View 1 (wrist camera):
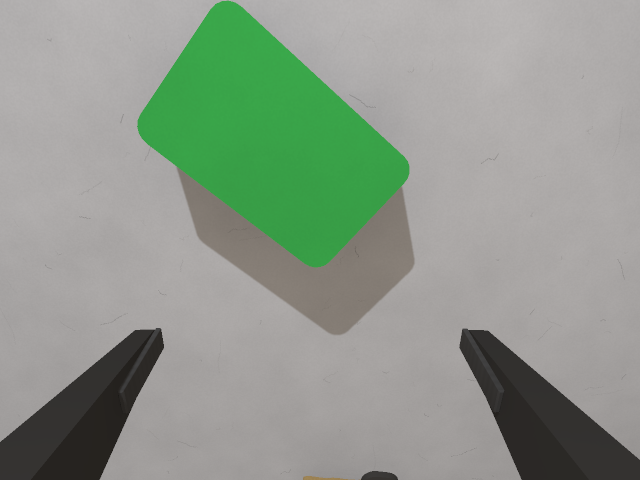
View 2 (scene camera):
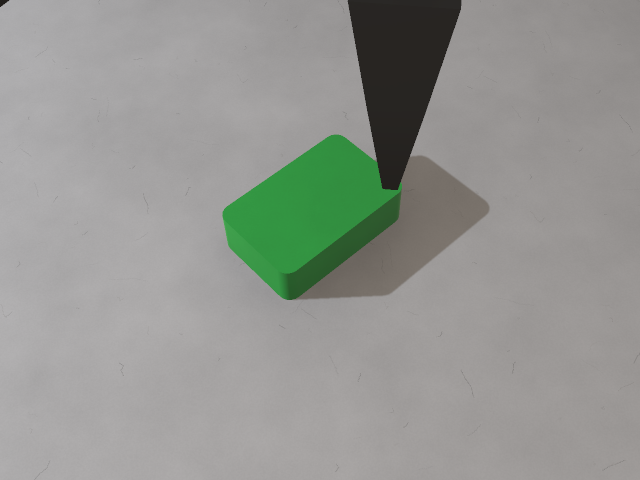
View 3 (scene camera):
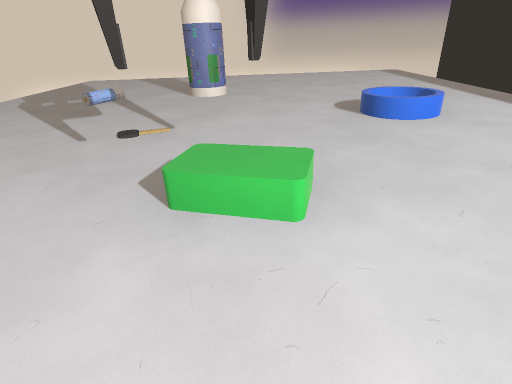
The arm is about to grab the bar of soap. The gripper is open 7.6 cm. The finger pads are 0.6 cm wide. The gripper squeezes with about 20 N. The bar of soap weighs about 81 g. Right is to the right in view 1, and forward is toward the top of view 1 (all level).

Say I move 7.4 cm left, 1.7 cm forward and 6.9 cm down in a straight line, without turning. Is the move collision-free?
No.
